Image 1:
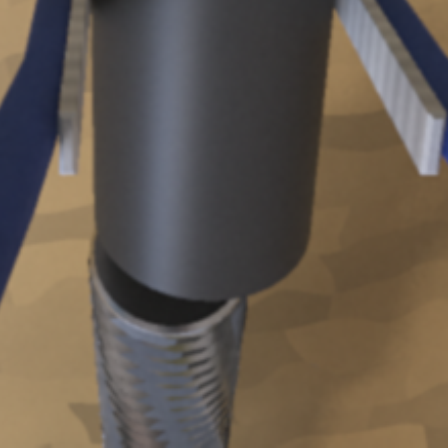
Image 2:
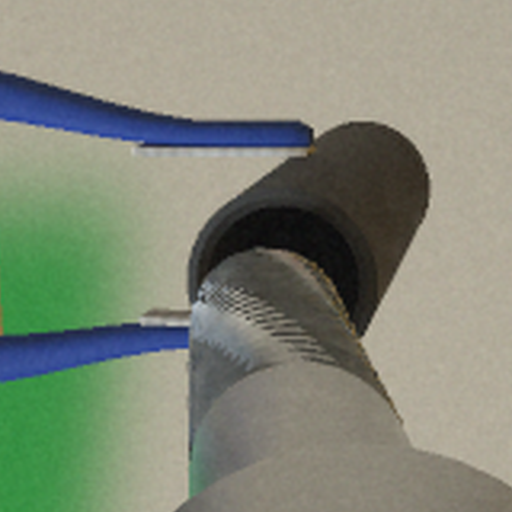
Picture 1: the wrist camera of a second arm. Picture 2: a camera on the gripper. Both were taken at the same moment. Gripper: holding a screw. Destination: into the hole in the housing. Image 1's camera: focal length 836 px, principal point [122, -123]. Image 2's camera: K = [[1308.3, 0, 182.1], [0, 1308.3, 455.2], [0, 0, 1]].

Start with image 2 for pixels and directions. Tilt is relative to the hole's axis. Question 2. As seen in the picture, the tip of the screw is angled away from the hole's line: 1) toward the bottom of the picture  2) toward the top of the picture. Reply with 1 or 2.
1

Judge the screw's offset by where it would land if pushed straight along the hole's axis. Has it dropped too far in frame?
Yes

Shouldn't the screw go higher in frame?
Yes

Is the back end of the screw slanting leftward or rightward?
It slants rightward.

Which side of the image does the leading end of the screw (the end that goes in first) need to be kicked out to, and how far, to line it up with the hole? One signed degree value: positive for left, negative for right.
-14°

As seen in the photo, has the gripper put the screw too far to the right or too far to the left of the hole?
It has put it too far to the left.

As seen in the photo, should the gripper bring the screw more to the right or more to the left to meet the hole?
It should bring it more to the right.
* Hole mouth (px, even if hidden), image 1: [201, 211]
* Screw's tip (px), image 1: [169, 249]
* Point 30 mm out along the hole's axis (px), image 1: [193, 391]
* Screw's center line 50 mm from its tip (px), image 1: [165, 429]
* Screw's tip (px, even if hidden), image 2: [265, 321]
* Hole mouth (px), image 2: [280, 285]
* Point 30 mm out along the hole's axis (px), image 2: [229, 344]
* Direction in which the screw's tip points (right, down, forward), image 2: [0.01, -0.32, 0.95]
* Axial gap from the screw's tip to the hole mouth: 5 mm
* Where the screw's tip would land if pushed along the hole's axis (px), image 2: [272, 312]
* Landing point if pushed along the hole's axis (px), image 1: [169, 218]
